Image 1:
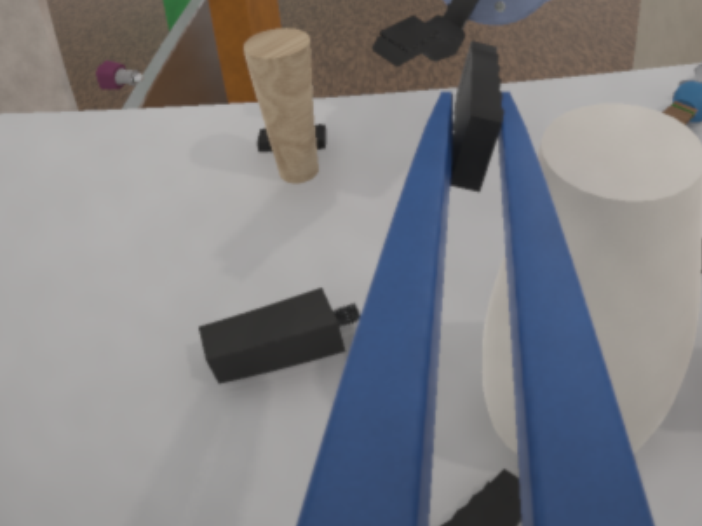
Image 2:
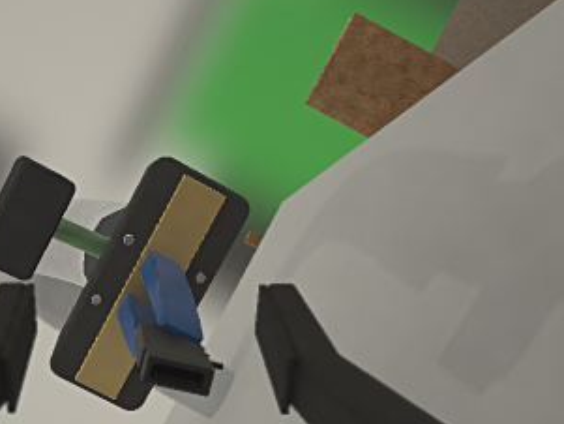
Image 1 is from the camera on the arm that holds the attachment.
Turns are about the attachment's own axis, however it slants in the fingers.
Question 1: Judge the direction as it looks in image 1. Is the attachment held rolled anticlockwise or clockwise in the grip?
Clockwise
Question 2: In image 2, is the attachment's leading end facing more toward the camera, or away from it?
Toward
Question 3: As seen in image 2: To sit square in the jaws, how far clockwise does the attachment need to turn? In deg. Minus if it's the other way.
+15
